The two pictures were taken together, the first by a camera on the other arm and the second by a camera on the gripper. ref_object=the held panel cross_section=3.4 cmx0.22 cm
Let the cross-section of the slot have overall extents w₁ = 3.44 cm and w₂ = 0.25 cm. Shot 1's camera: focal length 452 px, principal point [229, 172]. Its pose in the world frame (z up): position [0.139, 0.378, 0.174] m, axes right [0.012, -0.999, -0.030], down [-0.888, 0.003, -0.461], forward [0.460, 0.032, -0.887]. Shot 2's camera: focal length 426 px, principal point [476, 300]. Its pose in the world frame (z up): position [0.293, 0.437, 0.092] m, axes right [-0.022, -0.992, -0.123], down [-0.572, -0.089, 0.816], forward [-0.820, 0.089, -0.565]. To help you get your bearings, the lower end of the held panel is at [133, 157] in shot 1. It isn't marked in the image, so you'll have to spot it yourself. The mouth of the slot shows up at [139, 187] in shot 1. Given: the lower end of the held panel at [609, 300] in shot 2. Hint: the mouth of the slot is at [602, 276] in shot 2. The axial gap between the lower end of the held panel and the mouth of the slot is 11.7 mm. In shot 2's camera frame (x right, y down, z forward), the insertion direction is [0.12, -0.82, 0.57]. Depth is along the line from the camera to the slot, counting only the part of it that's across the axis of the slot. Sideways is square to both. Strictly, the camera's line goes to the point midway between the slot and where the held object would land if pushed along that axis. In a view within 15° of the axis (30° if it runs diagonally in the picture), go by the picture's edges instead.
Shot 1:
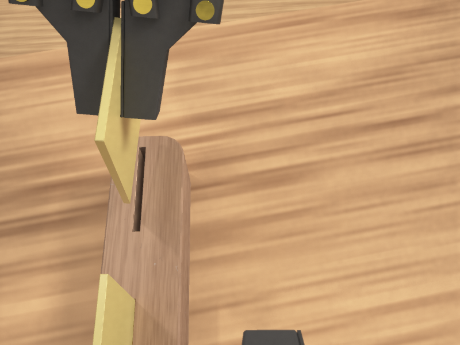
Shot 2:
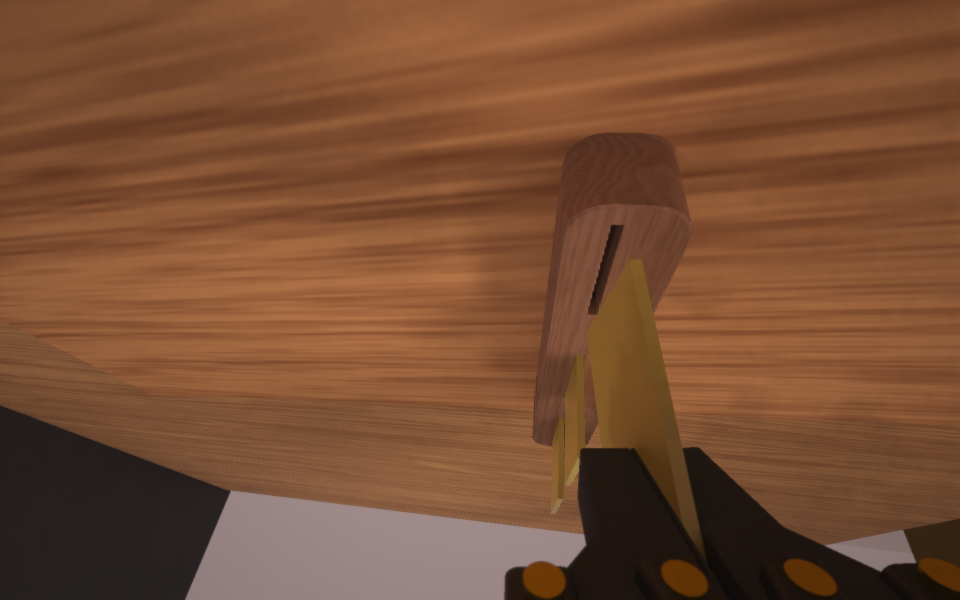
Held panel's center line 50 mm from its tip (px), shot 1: [111, 84]
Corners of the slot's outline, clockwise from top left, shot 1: [139, 147], [145, 146], [139, 231], [132, 231]
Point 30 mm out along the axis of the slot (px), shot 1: [119, 145]
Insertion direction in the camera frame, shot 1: [0.03, 0.46, 0.89]
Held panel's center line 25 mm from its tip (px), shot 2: [628, 418]
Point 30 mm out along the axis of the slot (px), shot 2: [609, 391]
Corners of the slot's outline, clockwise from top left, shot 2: [611, 225], [623, 225], [596, 315], [587, 314]
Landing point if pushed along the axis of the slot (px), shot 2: [606, 259]
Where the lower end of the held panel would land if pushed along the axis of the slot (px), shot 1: [139, 172]

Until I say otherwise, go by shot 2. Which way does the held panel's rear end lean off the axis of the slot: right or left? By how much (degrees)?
Right, 5°

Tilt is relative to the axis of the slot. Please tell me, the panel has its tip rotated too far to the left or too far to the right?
Too far to the left.

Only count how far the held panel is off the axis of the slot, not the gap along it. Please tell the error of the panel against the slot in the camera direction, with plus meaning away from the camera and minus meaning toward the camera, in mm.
-6.1 mm

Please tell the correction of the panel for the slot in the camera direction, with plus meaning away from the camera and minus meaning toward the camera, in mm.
+6.1 mm

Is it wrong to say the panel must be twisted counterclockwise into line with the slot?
No

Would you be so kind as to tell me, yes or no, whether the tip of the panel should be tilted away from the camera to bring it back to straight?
Yes

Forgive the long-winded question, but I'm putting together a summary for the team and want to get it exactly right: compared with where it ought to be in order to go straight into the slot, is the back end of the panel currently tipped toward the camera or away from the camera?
Away

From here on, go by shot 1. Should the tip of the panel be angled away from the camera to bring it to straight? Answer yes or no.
no

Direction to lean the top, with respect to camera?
Away from the camera.
